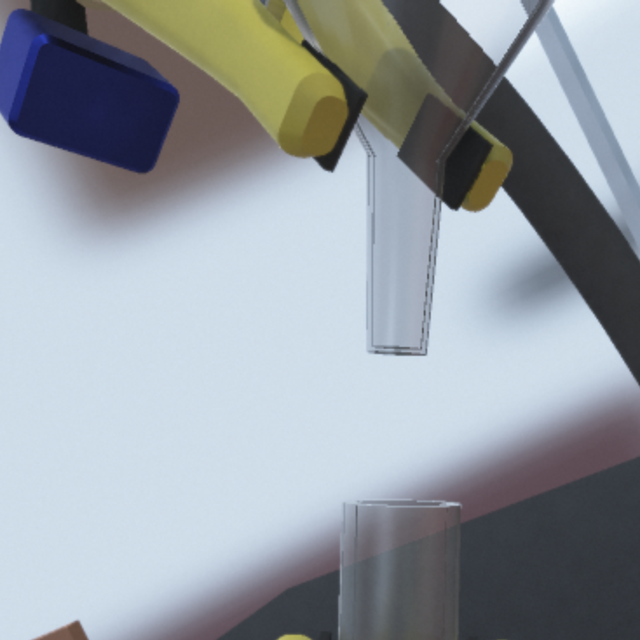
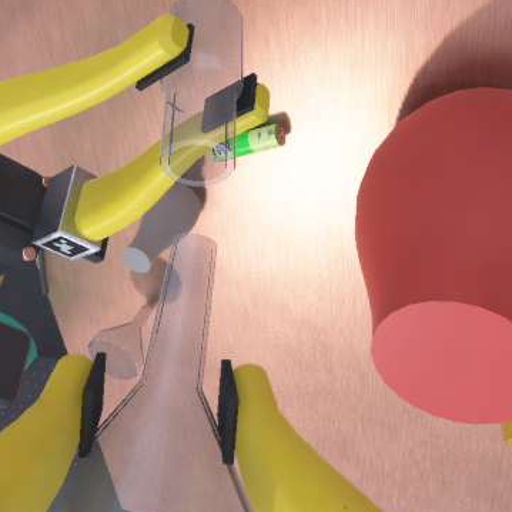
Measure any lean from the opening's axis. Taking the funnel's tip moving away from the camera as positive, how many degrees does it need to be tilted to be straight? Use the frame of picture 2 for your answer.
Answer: 9°
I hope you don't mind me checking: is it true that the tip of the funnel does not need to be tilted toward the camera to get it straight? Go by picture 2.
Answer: Yes
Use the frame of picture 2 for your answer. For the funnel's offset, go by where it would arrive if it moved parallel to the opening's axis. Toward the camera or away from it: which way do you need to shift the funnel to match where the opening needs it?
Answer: Away
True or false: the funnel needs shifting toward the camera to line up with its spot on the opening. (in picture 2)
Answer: False
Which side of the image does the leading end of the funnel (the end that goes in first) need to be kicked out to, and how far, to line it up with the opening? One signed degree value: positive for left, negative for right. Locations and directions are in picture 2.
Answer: 6°
